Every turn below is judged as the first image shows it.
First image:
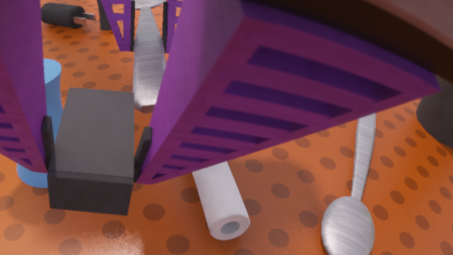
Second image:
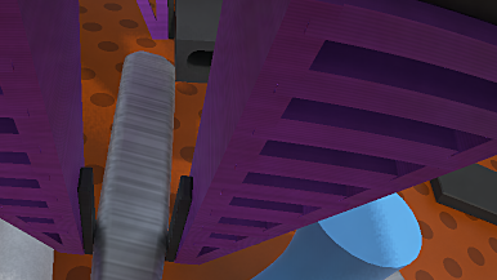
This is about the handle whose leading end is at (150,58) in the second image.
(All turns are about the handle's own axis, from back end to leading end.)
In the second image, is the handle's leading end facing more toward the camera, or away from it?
Away
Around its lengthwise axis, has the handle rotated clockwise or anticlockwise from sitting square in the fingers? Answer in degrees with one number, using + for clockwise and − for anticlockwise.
-11.5
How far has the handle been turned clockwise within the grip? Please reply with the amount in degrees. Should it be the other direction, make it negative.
-11.5
